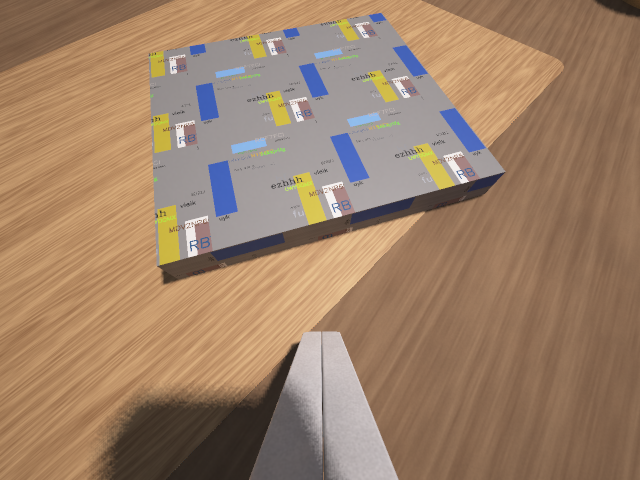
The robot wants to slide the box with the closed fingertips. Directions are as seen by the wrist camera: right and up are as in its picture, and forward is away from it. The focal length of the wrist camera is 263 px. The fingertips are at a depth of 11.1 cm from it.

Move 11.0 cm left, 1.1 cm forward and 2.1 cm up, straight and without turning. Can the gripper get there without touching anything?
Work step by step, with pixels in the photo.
Path of the gripper's tip: (321, 338) to (83, 285)
Height above the table: 1.5 cm to 1.5 cm
Nothing is in the way.
Answer: Yes

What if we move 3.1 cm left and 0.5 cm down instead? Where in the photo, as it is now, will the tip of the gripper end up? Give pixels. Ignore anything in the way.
(248, 349)

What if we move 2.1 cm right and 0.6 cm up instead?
(370, 324)

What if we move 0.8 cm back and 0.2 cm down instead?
(321, 351)

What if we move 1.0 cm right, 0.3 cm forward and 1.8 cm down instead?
(344, 376)
